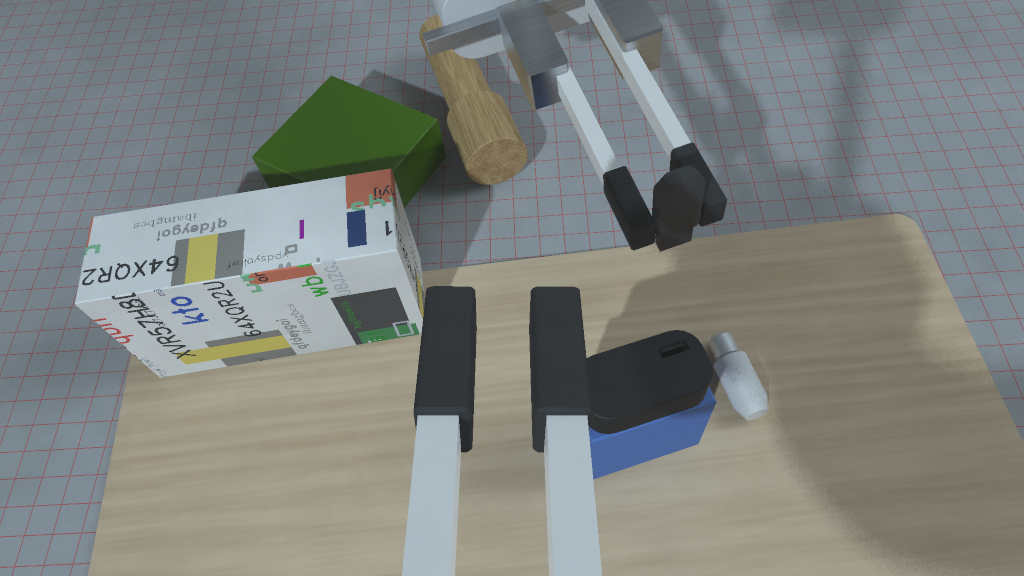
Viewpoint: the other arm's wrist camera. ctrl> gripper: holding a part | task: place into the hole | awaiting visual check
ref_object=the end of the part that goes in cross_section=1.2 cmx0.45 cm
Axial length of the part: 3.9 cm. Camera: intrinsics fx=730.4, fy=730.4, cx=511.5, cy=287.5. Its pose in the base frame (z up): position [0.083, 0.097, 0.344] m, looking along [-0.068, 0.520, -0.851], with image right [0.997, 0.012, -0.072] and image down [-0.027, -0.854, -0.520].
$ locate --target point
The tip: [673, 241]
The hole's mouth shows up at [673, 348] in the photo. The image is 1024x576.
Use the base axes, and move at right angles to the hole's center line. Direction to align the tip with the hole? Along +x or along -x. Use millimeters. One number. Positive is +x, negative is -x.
5
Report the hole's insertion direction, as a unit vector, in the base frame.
[0.00, 0.00, -1.00]
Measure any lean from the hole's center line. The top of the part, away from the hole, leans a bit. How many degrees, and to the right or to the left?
3° to the left
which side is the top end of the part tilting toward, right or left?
left
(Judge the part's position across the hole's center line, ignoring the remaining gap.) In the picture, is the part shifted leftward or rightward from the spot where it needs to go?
It's shifted leftward.
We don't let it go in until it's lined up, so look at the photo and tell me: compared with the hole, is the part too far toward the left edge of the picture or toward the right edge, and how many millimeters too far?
Toward the left edge, 9 mm
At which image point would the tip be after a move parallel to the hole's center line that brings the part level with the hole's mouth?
[657, 317]
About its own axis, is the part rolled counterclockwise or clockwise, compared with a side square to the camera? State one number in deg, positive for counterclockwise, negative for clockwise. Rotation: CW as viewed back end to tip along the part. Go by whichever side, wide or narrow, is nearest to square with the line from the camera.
29
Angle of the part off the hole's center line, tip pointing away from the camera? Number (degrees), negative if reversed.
4
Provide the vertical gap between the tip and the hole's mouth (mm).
56 mm
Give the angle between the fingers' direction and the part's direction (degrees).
90 degrees
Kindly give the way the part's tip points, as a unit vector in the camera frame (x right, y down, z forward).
[0.13, 0.47, 0.87]
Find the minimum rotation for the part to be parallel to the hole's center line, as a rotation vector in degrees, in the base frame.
[-3, 4, 0]
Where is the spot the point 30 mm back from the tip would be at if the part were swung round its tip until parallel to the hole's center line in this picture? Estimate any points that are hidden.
[684, 188]
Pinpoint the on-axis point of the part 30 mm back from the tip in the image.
[678, 192]
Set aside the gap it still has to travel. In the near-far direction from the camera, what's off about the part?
It's too far from the camera.
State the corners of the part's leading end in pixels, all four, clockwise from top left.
[654, 242], [686, 231], [691, 241], [659, 252]
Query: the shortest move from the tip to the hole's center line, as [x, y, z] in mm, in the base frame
[5.2, -14.5, 0.0]
